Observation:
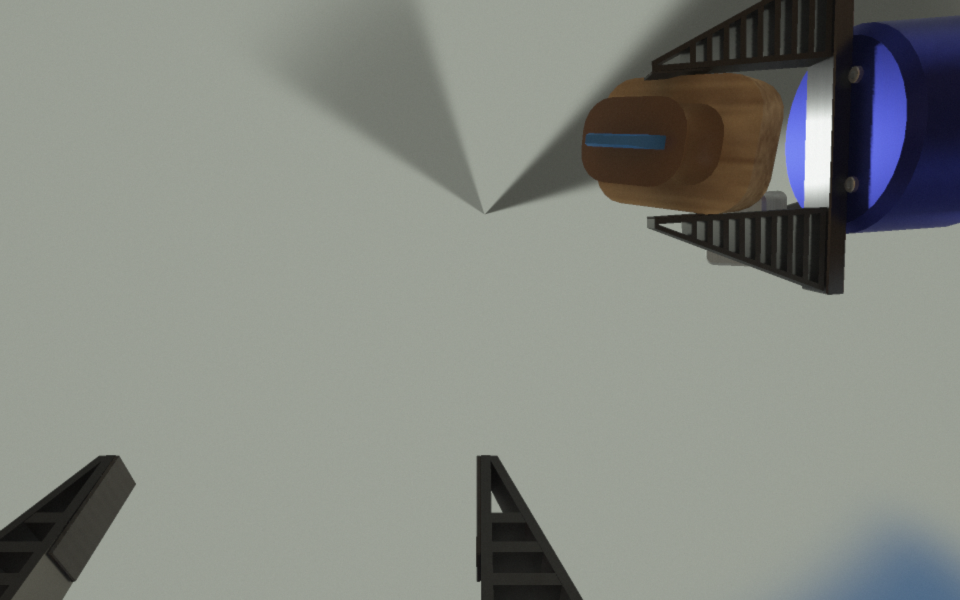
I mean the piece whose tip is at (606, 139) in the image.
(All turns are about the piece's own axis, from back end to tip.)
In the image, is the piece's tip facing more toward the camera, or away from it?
toward
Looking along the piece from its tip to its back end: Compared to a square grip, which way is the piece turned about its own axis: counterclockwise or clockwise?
clockwise
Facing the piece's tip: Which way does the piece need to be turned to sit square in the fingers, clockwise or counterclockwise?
counterclockwise
